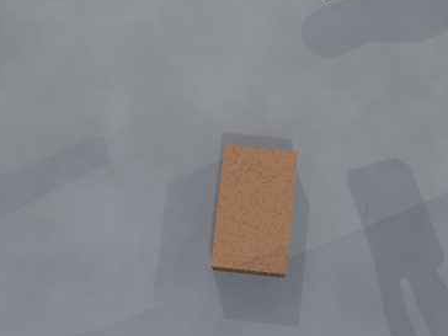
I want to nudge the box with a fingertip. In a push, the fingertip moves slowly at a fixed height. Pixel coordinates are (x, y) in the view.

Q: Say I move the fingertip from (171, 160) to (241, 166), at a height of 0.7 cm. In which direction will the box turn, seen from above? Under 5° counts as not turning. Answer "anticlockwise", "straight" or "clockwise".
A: clockwise
